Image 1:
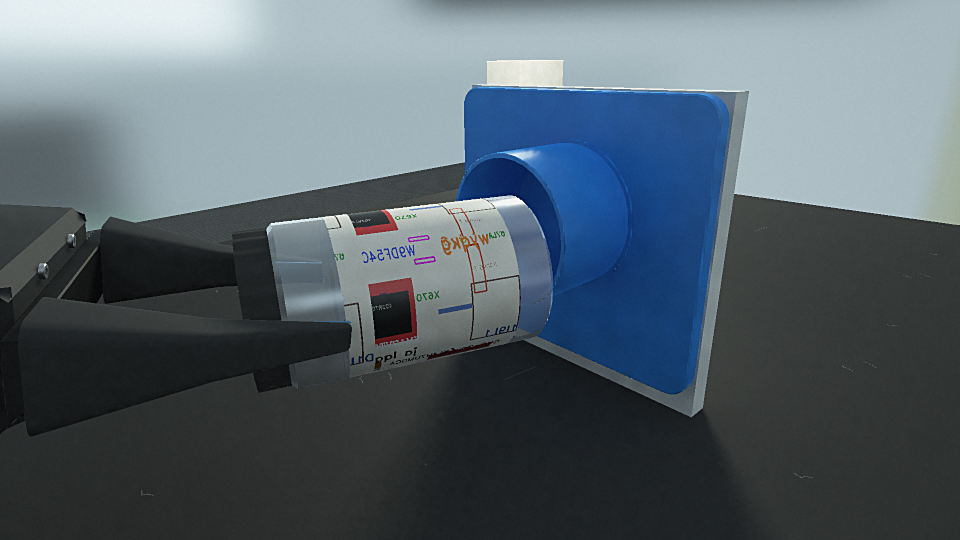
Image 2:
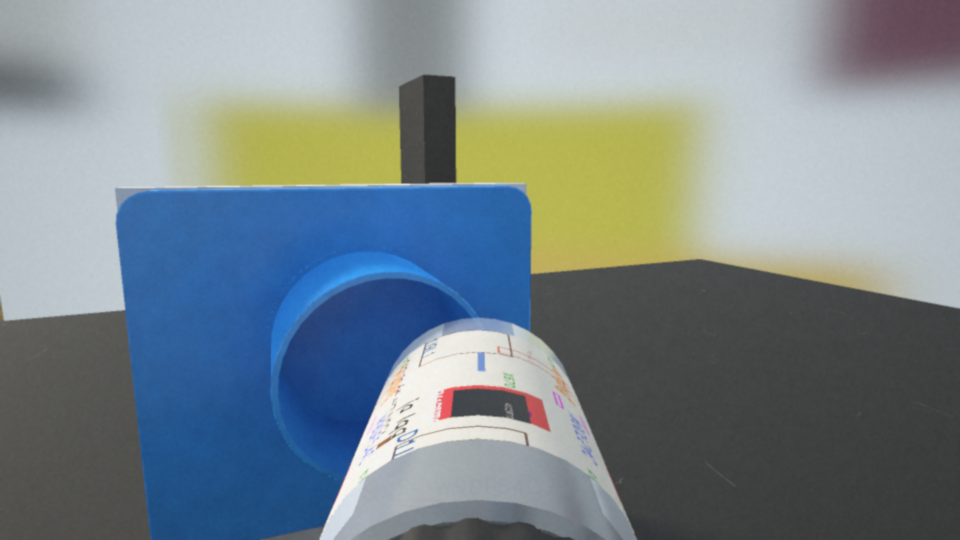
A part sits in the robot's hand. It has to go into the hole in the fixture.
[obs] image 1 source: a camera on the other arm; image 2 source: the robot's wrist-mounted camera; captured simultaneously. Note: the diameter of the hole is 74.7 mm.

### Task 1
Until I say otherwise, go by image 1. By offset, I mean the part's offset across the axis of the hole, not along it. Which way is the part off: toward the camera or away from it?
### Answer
Toward the camera, 22 mm.

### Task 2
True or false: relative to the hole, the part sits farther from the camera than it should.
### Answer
False

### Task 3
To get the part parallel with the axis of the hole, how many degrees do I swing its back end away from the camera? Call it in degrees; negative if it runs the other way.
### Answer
-19

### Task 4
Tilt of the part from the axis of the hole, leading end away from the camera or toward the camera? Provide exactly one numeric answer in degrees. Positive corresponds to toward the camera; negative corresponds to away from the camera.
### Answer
19

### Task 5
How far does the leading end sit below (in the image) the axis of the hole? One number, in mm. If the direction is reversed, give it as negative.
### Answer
18

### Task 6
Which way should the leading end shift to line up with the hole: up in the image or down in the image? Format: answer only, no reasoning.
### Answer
up

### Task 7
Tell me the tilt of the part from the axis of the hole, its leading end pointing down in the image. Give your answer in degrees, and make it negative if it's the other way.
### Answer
8

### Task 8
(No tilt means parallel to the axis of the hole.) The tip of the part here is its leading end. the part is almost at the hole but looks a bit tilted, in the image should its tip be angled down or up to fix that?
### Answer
its tip should be angled up.
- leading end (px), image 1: (520, 266)
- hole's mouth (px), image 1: (504, 231)
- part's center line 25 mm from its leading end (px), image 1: (469, 275)
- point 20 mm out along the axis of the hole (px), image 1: (474, 240)
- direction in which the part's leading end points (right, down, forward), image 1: [0.93, -0.15, 0.35]
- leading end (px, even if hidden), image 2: (478, 407)
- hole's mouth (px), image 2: (389, 381)
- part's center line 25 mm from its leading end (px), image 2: (478, 443)
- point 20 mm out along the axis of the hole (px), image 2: (401, 403)
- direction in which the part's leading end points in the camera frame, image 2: [0.00, -0.18, 0.98]
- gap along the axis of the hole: 17 mm
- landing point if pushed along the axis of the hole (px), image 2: (462, 389)
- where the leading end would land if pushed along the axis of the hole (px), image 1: (544, 258)

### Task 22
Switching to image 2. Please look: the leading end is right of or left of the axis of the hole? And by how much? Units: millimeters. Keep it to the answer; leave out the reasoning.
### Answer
right, 28 mm
